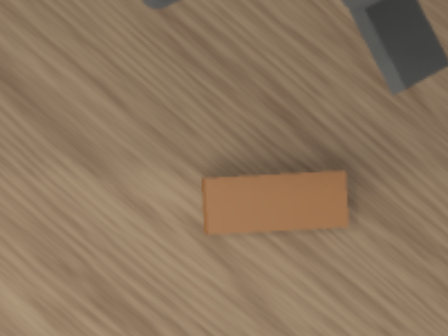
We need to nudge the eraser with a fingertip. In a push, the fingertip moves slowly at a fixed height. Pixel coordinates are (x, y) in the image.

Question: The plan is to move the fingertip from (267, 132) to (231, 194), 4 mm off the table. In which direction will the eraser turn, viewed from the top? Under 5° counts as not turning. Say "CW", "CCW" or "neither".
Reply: CCW
